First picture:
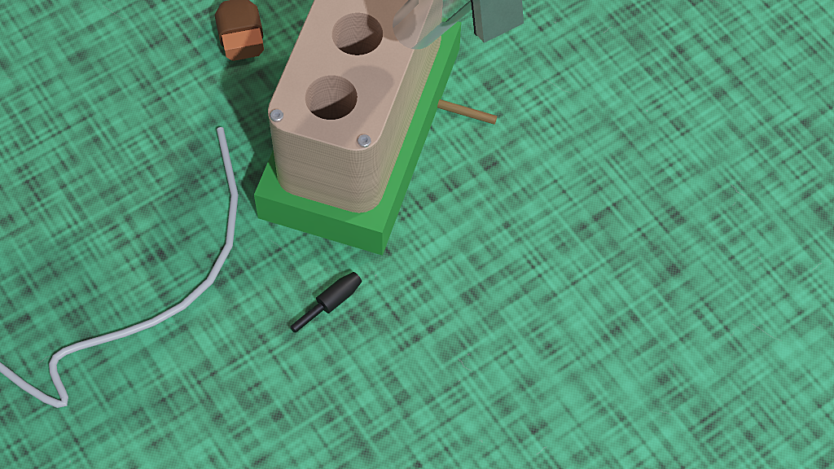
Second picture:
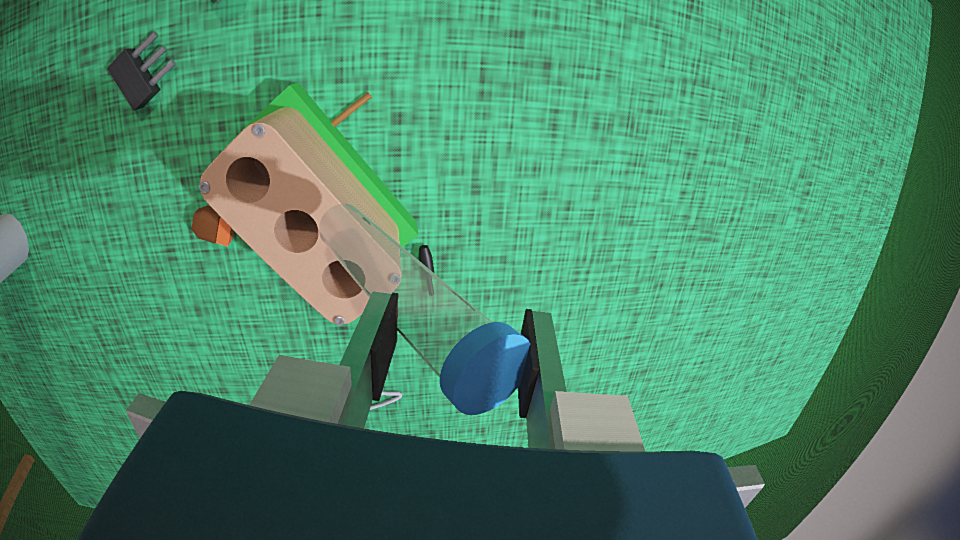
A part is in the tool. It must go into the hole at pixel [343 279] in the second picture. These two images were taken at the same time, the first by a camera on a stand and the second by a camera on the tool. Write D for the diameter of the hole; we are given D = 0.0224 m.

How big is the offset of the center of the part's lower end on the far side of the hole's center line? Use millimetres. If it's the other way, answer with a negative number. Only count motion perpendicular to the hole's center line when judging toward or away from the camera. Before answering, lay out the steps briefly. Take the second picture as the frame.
The second picture: tip at [340, 225], hole at [343, 279]
The first picture: tip at [414, 26], hole at [331, 97]
Let g be the gap along the axis, d the offset away from the second picture's camera, and s the offset to the right in the second picture
s ≈ -6.3 mm
In the second picture it looks -21.5 mm out along the axis: 0.5 g + 0.87 d + 0.02 s = -21.5
In the first picture it looks 26.9 mm out along the axis: 0.53 g - 0.2 d - 0.82 s = 26.9
Solving: g = 26.1 mm, d = -39.6 mm
So: -39.6
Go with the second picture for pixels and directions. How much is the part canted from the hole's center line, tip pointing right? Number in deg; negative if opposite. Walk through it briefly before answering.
Tip at [340, 225]
50 mm back along its center line: [393, 279]
If it were straight, that would be at [325, 287]
The difference has a component of 65.6 px right
At about 3.17 px/mm, that's 65.6 / 3.17 = 20.7 mm
Its rear end leans asin(20.7 / 50) = 24° that way, so its tip points left
So: -24
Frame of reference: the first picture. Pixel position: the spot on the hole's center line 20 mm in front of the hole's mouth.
[329, 71]
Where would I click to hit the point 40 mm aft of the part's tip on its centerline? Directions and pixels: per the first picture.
[439, 4]
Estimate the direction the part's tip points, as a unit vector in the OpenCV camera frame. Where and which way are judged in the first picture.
[-0.24, 0.09, 0.97]
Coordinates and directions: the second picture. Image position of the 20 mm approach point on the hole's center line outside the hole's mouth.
[340, 300]
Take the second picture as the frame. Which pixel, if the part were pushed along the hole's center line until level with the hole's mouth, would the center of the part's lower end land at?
[346, 204]
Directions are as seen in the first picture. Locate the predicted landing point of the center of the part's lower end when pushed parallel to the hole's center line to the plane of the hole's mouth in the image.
[414, 61]
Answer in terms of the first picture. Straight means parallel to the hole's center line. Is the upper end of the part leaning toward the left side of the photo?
No
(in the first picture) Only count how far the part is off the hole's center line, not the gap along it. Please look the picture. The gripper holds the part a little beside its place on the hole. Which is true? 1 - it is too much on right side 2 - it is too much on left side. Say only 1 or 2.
1
